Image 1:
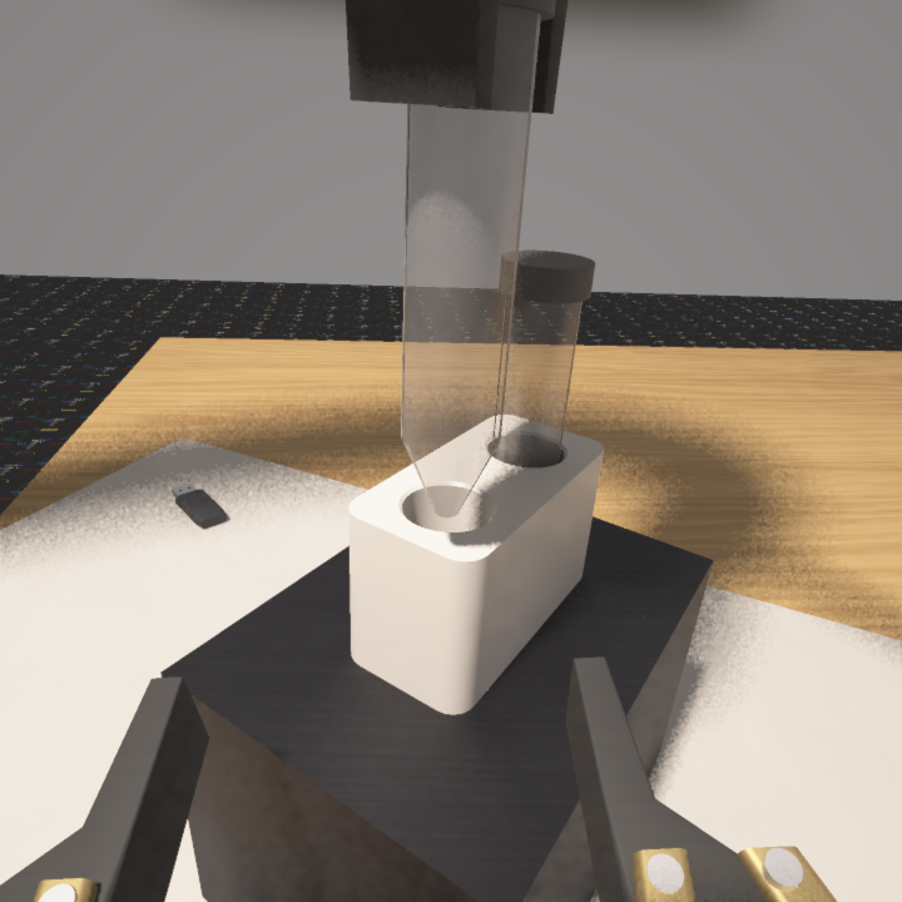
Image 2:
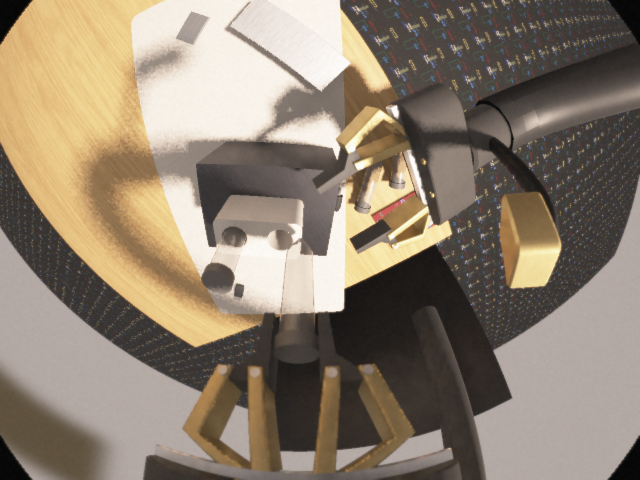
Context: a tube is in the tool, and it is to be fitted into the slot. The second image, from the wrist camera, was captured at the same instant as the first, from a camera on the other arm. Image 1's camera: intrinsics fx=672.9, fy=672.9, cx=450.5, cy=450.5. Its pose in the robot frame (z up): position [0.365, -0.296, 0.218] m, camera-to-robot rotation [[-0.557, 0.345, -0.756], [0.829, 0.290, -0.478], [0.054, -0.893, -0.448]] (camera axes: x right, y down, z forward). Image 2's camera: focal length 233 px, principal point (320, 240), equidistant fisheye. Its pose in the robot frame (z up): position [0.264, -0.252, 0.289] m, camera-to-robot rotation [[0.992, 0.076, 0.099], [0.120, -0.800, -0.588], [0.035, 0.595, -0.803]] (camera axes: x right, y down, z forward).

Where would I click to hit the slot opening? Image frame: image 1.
(447, 505)
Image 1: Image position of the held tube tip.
(446, 511)
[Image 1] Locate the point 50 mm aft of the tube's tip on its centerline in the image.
(461, 258)
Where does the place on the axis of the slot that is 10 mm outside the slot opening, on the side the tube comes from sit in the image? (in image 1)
(450, 467)
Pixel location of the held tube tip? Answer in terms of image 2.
(300, 240)
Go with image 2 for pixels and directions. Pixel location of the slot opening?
(279, 241)
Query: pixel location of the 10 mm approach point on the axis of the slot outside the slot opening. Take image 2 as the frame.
(278, 248)
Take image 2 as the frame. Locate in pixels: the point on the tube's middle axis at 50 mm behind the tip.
(298, 289)
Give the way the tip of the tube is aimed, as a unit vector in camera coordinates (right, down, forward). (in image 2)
[-0.04, -0.60, 0.80]
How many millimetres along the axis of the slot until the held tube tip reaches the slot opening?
10.2 mm
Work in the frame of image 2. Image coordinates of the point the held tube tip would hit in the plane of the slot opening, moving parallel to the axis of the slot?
(300, 232)
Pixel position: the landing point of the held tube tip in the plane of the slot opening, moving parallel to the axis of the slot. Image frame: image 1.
(443, 553)
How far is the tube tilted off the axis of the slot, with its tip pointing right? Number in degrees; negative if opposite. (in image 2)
-0.3
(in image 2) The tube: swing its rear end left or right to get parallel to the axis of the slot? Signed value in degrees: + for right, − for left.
-0.3
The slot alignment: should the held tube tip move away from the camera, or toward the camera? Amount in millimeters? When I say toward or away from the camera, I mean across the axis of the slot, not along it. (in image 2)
Away, 11.0 mm
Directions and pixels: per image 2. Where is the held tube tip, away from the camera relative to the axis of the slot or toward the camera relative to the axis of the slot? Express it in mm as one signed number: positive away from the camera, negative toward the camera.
-11.0
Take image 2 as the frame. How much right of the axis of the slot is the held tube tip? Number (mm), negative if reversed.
15.9
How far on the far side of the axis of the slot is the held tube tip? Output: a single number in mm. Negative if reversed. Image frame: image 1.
-19.4
